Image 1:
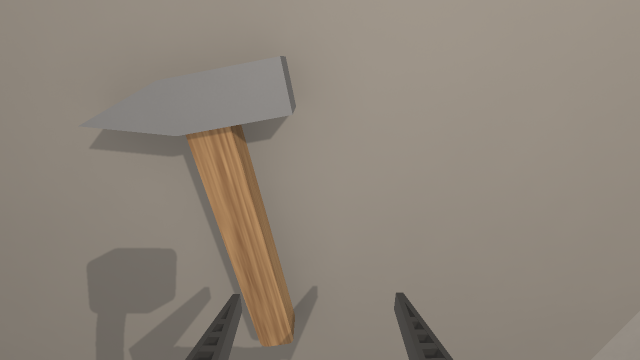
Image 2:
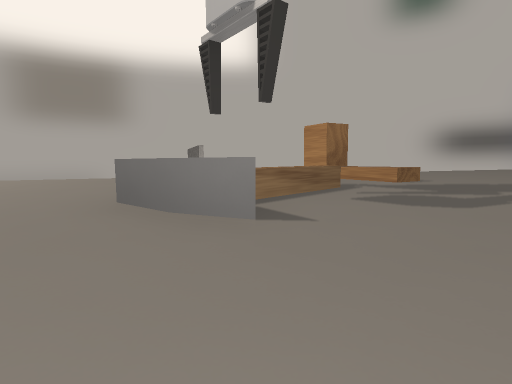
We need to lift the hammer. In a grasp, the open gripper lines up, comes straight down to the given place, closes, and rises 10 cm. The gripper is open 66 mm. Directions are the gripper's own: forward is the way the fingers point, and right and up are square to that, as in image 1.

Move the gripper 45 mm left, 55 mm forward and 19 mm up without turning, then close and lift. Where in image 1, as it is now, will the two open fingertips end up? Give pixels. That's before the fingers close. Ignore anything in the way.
(182, 204) and (297, 203)

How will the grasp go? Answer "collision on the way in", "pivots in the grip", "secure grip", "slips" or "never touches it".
pivots in the grip
